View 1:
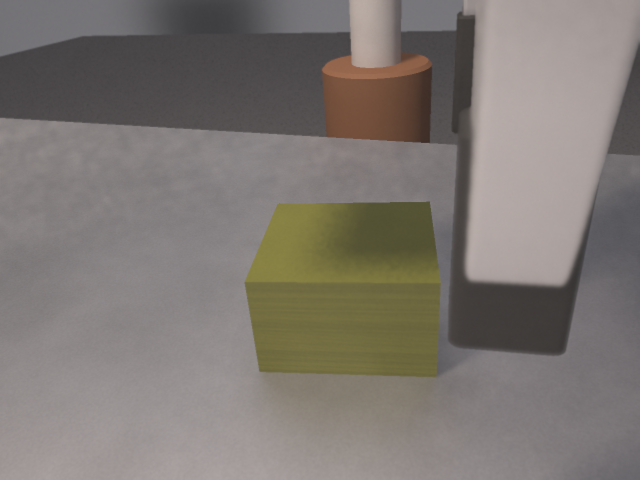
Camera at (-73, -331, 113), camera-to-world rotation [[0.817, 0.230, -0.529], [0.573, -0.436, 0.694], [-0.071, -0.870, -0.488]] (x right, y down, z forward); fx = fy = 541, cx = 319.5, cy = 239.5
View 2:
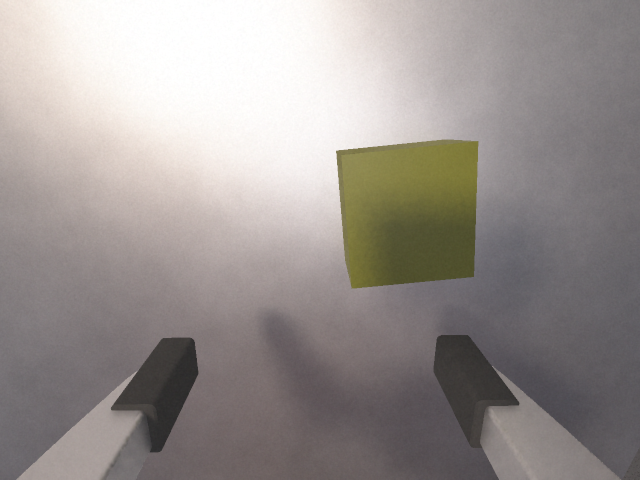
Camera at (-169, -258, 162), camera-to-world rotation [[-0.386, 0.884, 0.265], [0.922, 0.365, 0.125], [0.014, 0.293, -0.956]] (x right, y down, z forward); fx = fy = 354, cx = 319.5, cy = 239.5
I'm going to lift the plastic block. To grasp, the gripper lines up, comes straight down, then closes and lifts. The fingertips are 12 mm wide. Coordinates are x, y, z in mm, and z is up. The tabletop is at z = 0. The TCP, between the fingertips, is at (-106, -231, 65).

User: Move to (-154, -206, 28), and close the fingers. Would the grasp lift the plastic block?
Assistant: Yes

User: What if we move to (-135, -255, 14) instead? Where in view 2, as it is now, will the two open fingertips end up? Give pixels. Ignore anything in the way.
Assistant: (201, 210) and (379, 209)

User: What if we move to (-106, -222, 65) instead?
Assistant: (223, 365) and (458, 363)

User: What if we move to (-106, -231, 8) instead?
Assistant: (235, 283) and (395, 282)

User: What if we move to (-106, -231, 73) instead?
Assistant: (188, 372) and (443, 370)

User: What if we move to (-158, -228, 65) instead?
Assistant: (261, 209) and (530, 208)

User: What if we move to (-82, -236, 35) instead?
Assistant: (190, 354) and (373, 352)
